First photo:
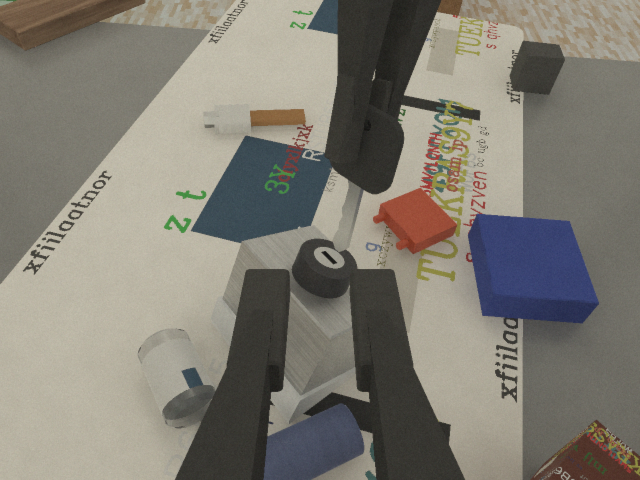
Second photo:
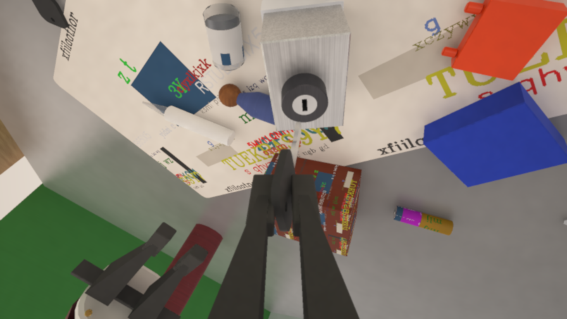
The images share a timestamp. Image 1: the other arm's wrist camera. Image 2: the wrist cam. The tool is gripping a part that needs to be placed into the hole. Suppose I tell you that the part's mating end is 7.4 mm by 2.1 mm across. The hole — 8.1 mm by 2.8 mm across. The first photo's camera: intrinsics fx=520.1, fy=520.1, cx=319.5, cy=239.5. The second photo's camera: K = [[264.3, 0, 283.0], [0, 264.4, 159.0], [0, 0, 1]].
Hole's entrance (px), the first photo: [329, 257]
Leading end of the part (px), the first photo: [338, 249]
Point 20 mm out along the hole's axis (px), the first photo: [347, 219]
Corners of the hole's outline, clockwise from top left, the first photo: [320, 252], [325, 250], [337, 263], [333, 264]
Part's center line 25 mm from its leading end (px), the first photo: [351, 196]
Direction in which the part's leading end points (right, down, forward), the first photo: [-0.17, 0.79, 0.59]
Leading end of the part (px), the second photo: [299, 123]
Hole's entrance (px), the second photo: [304, 105]
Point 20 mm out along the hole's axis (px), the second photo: [306, 130]
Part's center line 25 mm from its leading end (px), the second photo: [292, 155]
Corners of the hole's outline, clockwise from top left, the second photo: [301, 99], [306, 98], [307, 110], [302, 111]
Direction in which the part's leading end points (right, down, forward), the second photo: [0.16, -0.69, 0.70]
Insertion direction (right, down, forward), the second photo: [0.00, -0.76, 0.65]
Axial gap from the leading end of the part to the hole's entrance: 9.2 mm
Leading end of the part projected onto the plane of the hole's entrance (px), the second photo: [298, 112]
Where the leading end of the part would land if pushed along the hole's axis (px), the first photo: [330, 266]

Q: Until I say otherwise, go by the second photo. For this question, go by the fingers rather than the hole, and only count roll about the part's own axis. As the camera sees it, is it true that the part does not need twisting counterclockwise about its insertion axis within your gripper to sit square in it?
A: Yes

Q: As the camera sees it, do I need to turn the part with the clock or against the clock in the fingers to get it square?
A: with

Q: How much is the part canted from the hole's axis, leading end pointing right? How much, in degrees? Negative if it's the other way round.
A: +9

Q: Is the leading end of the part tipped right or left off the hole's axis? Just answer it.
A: Right

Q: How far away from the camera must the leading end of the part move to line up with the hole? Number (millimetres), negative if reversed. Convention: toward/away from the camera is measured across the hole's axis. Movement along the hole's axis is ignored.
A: -4.8

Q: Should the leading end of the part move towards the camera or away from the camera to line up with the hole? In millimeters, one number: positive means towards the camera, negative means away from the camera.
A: +4.8

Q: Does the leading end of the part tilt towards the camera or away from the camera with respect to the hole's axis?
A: Away

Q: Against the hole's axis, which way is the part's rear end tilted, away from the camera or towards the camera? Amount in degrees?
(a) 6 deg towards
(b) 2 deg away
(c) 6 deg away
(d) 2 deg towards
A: a

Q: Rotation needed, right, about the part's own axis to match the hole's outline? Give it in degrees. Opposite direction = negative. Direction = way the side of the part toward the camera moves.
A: +3

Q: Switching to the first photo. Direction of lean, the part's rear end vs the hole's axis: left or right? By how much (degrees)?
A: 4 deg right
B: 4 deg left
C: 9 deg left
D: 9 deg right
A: C

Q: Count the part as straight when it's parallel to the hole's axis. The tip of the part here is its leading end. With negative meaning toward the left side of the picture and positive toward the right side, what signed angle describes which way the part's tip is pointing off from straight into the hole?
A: +9°
